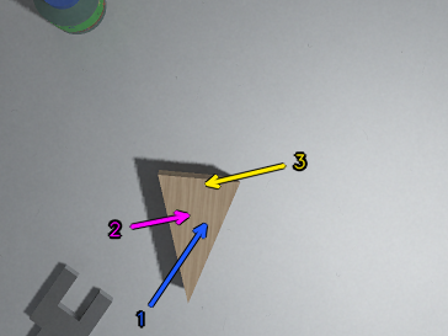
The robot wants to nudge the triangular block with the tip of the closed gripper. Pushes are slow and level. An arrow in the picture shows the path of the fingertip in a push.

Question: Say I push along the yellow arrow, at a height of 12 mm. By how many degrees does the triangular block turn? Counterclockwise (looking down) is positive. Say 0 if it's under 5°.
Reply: 19
